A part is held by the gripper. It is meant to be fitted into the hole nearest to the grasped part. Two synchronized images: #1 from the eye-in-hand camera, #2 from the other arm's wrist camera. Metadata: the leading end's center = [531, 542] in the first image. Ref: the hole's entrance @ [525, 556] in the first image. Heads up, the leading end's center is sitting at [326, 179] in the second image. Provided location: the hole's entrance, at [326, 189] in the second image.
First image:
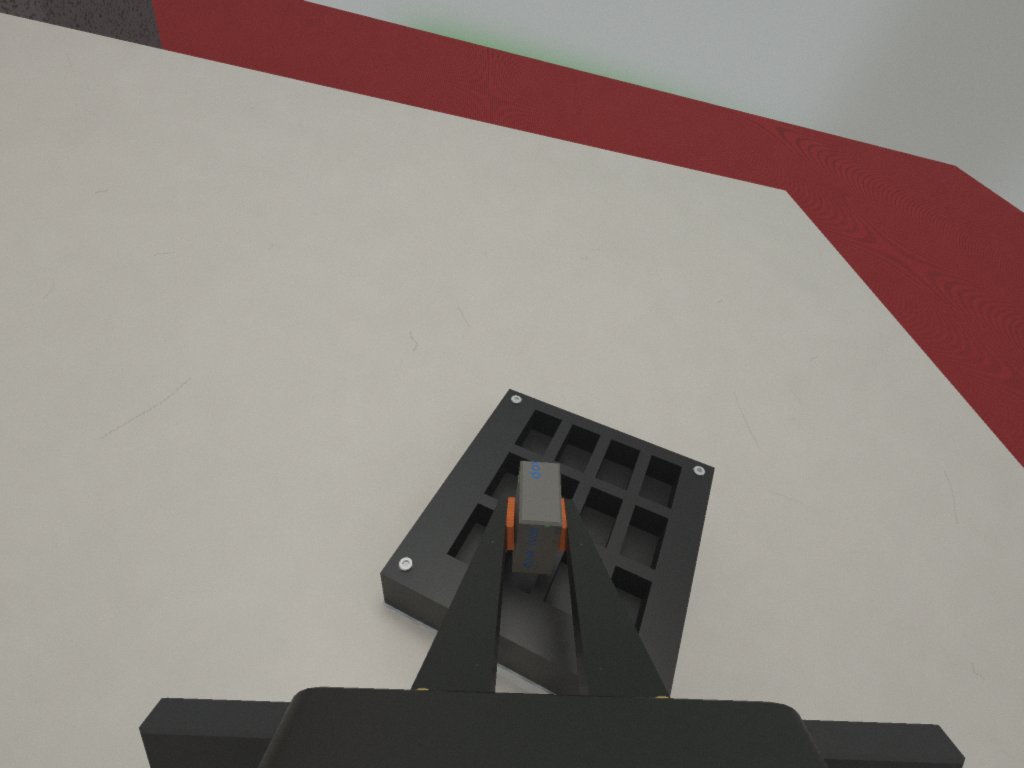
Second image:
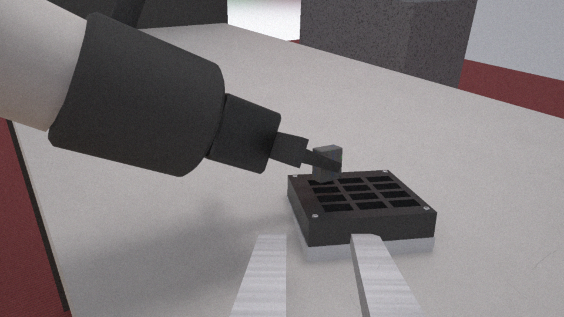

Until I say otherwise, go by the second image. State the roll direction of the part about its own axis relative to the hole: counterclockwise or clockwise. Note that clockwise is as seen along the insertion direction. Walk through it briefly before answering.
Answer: Across its leading end, its midline runs from [316, 181] to [336, 177]
Matched to the hole, that would run from [314, 179] to [338, 178]
So it's rolled about 23° counterclockwise
Answer: counterclockwise
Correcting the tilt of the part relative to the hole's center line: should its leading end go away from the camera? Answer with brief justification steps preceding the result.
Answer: If it were straight, the part would be seen about 68° from end-on
It's seen about 70° from end-on
Its rear end leans 70 - 68 = 2° away from the camera, so its leading end points toward the camera
Answer: yes
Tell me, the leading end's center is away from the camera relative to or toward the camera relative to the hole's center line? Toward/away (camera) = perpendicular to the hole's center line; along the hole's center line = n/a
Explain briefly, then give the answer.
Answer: The second image: leading end at [326, 179], hole at [326, 189]
The first image: leading end at [531, 542], hole at [525, 556]
Let g be the gap along the axis, d the offset away from the second image's camera, and s the offset to the right in the second image
s ≈ 0.1 mm
In the second image it looks 8.4 mm out along the axis: 0.92 g + 0.39 d = 8.4
In the first image it looks 0.8 mm across the axis (right is positive): -0.89 d + 0.46 s = 0.8
Solving: g = 9.5 mm, d = -0.8 mm
Answer: toward
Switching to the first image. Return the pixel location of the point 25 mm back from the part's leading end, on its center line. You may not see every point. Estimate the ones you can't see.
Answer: [540, 492]
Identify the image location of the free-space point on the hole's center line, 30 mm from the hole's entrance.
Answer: [538, 501]
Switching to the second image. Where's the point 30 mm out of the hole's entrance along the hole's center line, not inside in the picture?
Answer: [327, 154]
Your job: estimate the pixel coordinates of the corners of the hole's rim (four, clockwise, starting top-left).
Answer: [311, 187], [336, 186], [341, 192], [314, 193]
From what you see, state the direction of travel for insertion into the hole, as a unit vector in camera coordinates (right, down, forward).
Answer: [0.00, 0.95, 0.32]
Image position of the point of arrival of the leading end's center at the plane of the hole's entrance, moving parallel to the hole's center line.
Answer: [326, 190]
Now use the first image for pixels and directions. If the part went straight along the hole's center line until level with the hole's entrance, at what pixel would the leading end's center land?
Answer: [527, 558]
